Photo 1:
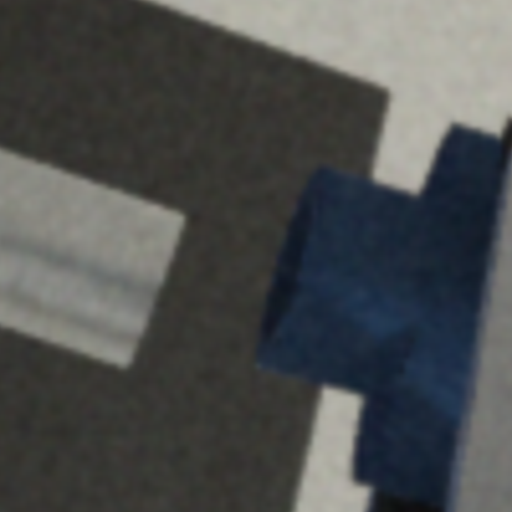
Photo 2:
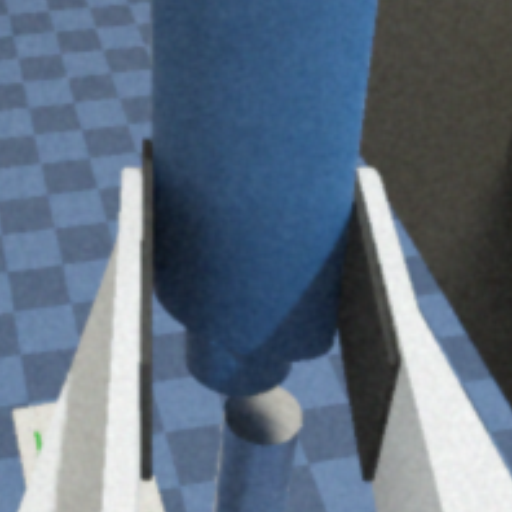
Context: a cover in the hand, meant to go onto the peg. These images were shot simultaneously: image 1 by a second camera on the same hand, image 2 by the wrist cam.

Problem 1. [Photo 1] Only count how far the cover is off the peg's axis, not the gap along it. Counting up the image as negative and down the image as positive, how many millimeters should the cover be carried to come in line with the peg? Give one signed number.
+5.2 mm
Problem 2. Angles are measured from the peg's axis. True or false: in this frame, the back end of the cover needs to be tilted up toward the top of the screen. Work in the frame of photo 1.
False
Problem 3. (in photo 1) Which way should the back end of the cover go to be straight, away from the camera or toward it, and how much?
Toward the camera, 3 degrees.
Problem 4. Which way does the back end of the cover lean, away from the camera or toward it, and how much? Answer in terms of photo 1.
Away from the camera, 3 degrees.
